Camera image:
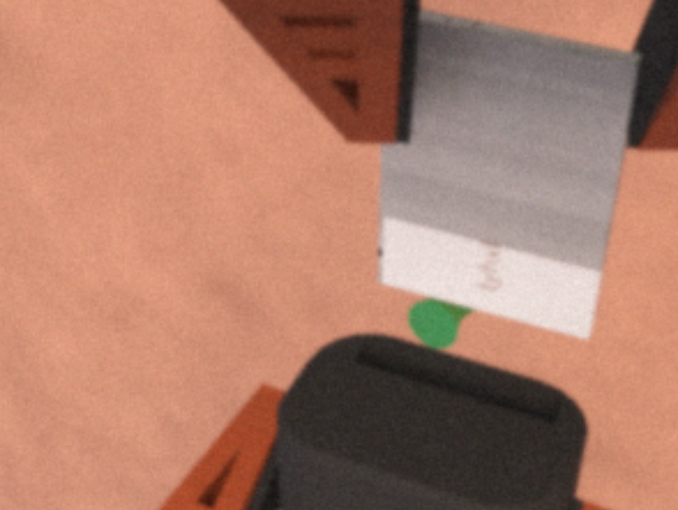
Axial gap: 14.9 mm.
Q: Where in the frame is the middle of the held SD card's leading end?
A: (483, 305)
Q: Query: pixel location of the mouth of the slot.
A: (456, 382)
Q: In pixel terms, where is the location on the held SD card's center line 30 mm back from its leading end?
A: (509, 52)
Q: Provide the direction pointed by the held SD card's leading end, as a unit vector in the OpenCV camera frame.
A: [-0.01, 0.71, 0.71]
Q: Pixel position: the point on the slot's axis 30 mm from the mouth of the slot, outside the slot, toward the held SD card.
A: (475, 167)
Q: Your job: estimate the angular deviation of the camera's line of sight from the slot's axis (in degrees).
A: 47.3°
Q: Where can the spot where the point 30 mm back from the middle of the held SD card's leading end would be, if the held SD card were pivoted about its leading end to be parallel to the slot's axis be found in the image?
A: (509, 52)
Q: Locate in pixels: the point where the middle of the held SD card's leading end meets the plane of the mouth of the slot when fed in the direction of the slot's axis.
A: (473, 405)
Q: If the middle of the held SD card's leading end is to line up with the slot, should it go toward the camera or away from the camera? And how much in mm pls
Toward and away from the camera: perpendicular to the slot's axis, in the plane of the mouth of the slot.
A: Away, 3.7 mm
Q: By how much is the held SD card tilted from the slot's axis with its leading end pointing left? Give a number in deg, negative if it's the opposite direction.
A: 0.0
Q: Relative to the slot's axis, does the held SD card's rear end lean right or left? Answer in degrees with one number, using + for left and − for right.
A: 0.0
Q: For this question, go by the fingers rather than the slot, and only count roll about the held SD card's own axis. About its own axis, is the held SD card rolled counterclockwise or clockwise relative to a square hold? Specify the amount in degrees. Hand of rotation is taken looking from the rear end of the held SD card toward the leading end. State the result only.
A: Clockwise, 21.4°
